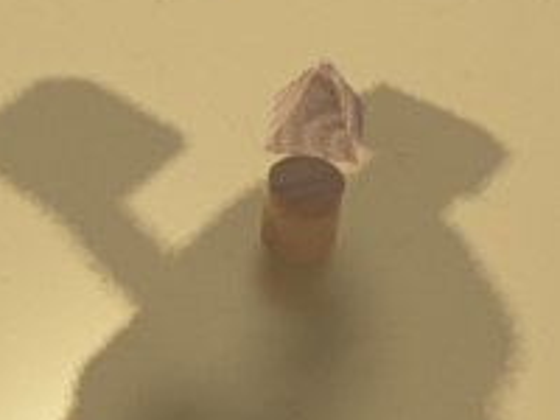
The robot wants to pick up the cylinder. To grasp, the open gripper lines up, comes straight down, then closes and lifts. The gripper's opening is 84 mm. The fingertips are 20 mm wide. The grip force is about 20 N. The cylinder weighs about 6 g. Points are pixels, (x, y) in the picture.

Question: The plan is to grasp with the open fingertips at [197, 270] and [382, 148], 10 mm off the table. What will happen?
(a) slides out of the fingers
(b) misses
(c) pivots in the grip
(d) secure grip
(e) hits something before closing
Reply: d
